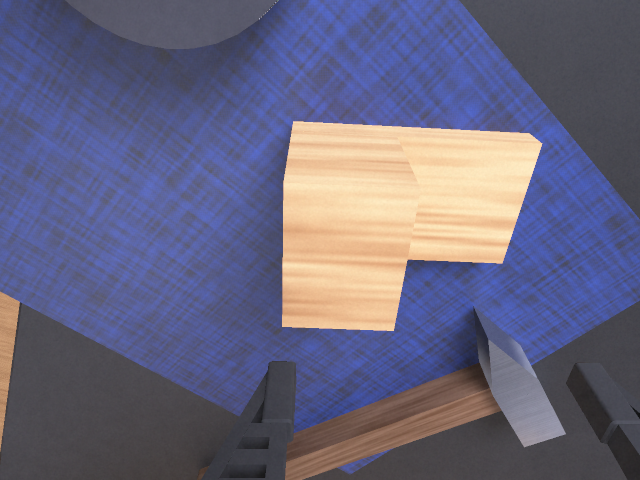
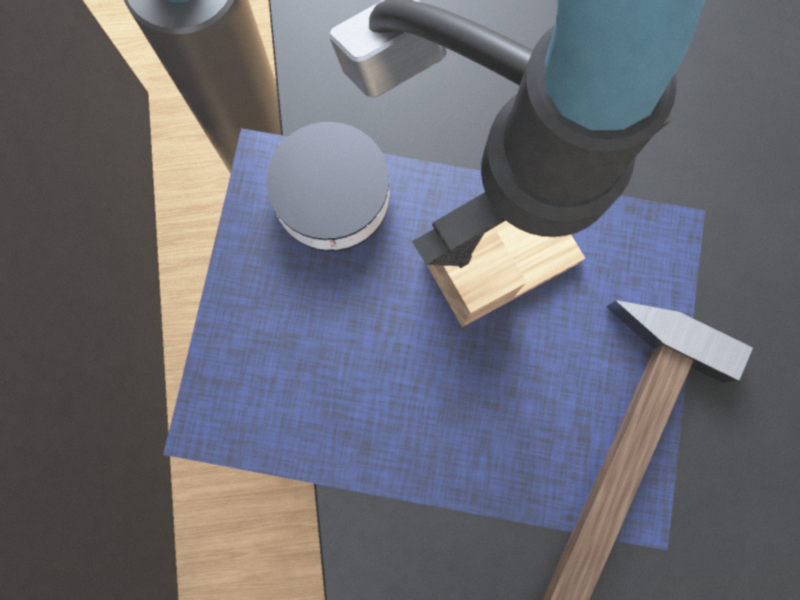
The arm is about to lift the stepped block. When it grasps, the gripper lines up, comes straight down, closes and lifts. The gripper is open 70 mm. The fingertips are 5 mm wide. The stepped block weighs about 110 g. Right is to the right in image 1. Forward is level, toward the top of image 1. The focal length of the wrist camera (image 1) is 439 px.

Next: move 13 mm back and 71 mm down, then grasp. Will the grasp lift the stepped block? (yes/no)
no

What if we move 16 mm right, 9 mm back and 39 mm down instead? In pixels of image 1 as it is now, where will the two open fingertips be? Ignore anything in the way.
(347, 299) and (552, 300)

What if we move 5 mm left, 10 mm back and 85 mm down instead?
(293, 233) and (455, 234)
